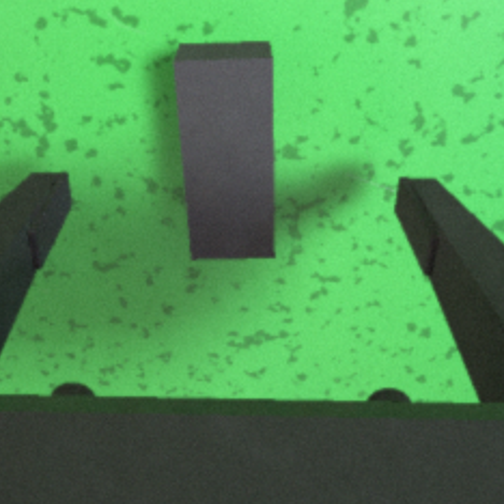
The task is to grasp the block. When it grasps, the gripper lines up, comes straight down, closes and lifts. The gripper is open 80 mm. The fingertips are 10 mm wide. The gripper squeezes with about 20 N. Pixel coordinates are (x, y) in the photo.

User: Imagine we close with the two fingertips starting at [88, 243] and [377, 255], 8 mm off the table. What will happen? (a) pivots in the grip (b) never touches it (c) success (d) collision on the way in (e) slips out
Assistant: c
